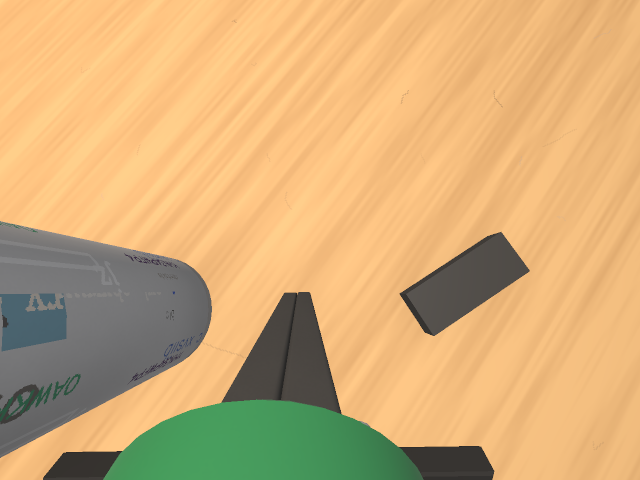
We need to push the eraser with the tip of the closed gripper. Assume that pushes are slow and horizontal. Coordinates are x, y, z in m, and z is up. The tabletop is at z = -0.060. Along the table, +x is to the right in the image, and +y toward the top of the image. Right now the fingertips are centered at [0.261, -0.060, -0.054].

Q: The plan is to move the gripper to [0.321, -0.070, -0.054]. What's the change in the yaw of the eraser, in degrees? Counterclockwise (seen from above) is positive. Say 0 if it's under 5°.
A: 14

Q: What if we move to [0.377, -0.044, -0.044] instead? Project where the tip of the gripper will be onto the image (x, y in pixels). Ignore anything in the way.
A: [560, 262]

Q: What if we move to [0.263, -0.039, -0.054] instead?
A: [303, 253]

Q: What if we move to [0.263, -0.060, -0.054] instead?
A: [303, 299]
